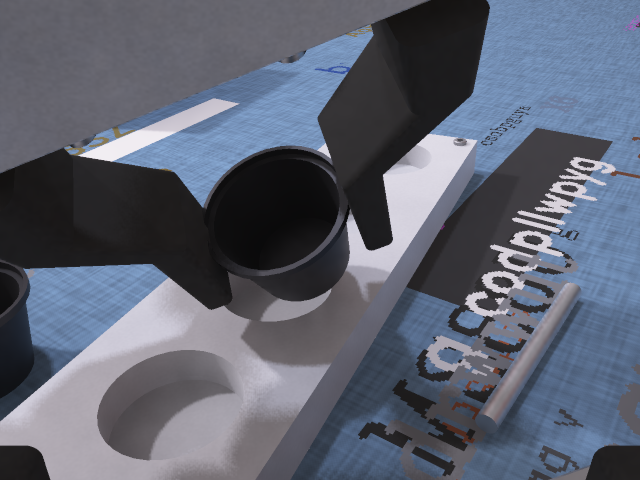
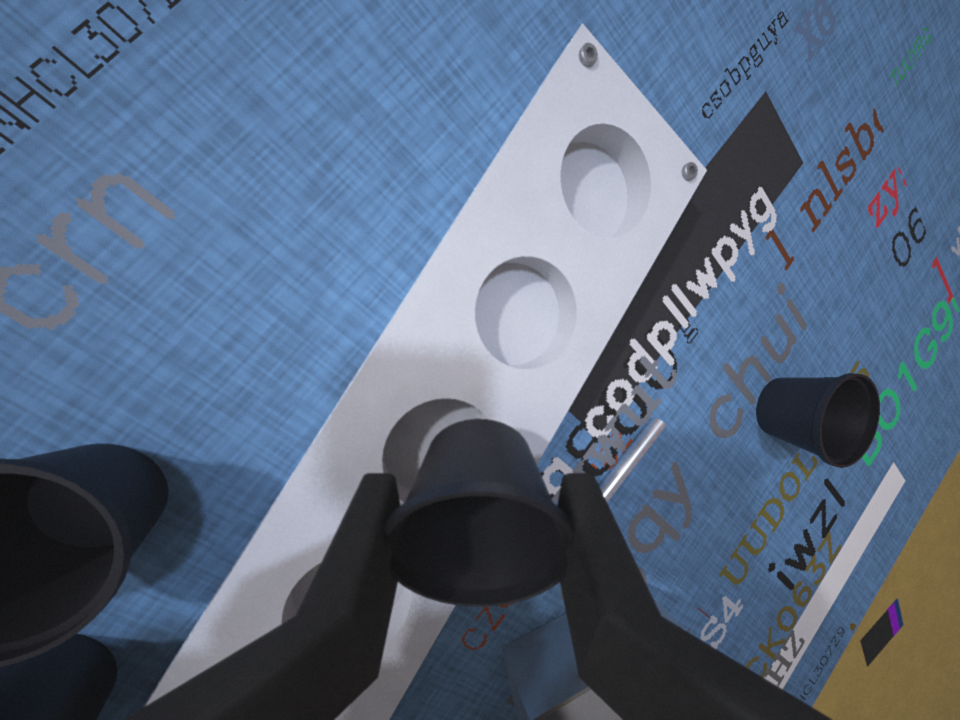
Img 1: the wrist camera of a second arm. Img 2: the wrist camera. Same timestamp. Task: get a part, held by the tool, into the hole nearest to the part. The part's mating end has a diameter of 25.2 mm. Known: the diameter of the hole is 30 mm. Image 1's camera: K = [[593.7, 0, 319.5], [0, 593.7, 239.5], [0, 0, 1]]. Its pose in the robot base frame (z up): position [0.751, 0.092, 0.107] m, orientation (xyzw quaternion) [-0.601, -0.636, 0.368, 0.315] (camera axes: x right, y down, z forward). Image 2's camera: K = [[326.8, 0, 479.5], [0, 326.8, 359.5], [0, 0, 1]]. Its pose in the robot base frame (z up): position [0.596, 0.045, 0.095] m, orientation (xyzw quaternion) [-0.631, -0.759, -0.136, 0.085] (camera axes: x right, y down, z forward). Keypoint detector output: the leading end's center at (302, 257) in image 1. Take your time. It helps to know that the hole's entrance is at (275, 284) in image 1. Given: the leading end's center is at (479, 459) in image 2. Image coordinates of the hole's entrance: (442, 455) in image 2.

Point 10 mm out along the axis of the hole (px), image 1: (272, 253)
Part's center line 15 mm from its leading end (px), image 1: (284, 226)
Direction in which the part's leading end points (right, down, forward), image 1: [0.26, 0.51, 0.82]
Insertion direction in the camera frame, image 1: [0.04, 0.85, 0.53]
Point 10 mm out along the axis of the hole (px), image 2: (451, 471)
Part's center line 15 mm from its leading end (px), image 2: (478, 514)
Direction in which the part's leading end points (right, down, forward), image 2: [0.00, -0.49, 0.87]
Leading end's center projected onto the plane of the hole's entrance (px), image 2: (471, 448)
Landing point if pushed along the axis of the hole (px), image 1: (304, 279)

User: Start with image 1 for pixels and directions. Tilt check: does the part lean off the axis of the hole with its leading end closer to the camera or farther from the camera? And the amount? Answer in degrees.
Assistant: 25° farther

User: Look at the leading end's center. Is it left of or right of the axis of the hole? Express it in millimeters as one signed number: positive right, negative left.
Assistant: 7.6

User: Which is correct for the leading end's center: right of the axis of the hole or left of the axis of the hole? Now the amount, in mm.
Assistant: 7.6 mm right

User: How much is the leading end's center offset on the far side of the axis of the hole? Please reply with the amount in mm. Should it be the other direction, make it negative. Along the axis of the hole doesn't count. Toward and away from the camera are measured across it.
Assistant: 1.2

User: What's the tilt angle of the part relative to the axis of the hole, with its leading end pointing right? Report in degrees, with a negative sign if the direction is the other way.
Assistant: 15

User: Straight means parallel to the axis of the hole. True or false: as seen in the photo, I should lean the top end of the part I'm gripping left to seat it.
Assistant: False

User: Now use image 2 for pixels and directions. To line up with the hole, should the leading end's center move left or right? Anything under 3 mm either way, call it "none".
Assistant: Left
